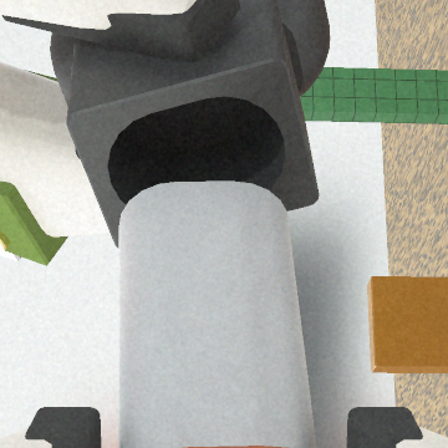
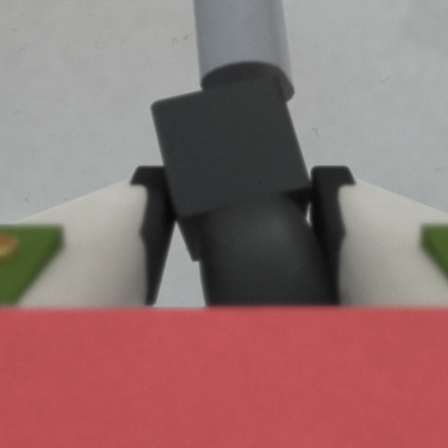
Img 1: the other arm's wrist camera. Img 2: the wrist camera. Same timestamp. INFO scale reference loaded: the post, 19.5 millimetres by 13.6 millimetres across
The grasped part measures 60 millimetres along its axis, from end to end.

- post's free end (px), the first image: [204, 227]
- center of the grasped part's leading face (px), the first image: [196, 162]
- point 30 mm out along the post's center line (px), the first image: [194, 68]
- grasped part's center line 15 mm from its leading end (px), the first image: [193, 97]
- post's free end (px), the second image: [248, 89]
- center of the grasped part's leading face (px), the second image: [219, 122]
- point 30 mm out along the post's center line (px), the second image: [269, 271]
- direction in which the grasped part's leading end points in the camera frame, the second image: [-0.25, -0.91, 0.34]
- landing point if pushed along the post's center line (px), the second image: [216, 94]
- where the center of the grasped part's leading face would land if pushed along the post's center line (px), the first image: [198, 191]

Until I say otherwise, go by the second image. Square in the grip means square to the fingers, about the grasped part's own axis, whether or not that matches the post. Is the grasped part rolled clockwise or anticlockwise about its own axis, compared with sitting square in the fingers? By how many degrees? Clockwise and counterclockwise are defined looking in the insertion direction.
2 degrees anticlockwise

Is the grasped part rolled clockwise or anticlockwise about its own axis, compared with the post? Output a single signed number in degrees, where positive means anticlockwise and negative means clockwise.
-17

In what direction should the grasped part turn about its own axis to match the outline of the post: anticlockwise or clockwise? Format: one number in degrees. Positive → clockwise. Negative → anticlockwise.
-17

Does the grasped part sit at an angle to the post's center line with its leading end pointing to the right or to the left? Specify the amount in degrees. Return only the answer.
9 degrees left

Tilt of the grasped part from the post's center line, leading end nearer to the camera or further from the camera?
further

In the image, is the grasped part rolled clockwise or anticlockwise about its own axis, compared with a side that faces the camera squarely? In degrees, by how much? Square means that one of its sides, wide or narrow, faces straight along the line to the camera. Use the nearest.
3 degrees clockwise

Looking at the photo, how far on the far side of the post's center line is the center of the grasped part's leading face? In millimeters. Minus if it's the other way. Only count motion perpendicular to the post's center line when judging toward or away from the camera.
0.7

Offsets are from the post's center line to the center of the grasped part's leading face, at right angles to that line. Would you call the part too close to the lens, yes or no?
No

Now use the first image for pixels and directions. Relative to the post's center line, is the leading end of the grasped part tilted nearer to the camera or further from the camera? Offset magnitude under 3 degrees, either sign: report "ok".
nearer
